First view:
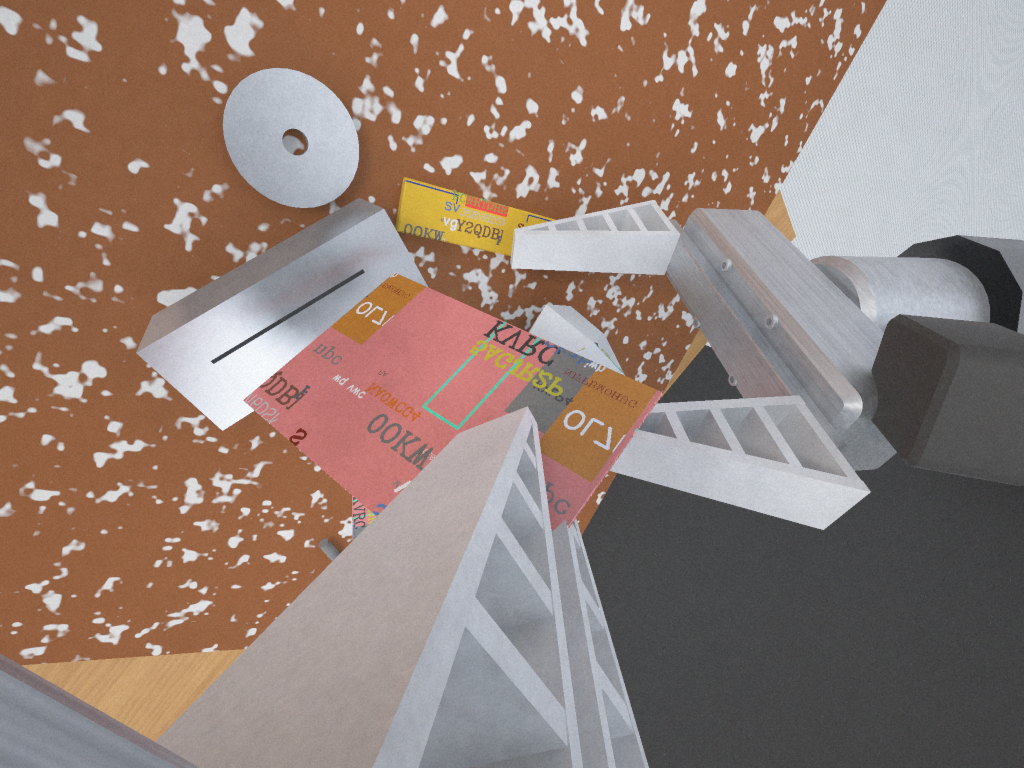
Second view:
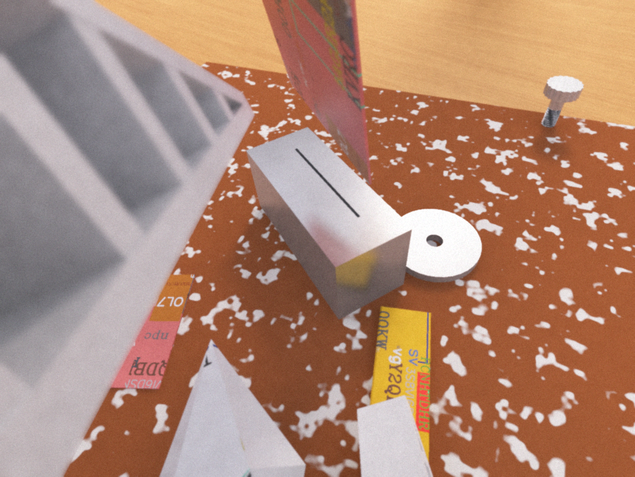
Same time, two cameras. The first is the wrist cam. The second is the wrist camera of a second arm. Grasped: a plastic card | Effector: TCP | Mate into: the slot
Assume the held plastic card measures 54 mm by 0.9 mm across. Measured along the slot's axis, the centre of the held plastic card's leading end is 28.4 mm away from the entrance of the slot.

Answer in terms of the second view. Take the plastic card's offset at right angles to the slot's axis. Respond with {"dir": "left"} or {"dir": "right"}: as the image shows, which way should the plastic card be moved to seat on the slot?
{"dir": "left"}

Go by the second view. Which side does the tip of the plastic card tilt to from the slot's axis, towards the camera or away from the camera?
away

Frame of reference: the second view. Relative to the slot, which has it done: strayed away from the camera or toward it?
toward

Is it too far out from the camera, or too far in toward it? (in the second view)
Too far in toward the camera, 6.5 mm.

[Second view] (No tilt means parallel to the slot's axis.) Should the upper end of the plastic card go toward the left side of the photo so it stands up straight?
No

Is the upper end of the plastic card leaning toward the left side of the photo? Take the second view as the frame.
Yes

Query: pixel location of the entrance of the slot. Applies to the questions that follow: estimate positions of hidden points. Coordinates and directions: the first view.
(290, 315)

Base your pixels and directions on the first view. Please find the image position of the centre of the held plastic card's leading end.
(325, 331)

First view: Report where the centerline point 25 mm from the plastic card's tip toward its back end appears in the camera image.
(382, 367)

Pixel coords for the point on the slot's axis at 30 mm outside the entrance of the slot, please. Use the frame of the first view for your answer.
(301, 347)

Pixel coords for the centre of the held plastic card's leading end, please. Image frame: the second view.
(328, 130)

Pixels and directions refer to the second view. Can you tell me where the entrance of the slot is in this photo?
(324, 179)

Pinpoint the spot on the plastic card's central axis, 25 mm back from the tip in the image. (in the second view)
(317, 85)

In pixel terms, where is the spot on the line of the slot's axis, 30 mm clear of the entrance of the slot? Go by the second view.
(319, 117)

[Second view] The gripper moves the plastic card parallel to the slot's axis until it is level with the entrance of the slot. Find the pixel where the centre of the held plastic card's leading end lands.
(332, 189)

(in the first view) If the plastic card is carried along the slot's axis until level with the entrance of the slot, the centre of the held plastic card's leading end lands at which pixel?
(311, 303)

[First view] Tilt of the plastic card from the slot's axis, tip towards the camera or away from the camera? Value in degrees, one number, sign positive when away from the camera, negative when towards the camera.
-12

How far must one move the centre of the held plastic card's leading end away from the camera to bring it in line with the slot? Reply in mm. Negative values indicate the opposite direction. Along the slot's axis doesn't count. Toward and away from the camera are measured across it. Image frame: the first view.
1.5

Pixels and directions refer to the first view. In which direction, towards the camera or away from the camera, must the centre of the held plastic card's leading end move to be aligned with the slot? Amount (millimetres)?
1.5 mm away
